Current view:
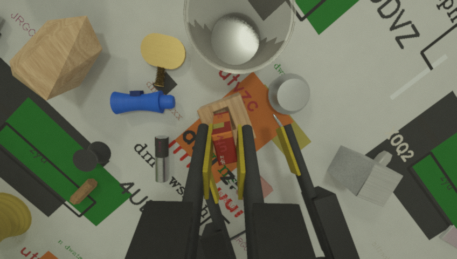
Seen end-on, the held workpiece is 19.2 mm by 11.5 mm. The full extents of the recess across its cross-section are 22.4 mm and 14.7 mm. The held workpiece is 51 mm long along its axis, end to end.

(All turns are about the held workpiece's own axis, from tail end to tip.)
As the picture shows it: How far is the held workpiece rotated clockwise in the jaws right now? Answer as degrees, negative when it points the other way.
-14

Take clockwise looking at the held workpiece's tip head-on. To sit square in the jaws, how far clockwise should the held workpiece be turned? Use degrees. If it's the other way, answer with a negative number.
-14

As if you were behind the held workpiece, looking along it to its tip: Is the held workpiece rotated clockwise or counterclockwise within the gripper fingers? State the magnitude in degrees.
counterclockwise, 14°

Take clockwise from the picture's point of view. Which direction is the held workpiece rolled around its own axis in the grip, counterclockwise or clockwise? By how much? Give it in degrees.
counterclockwise, 14°
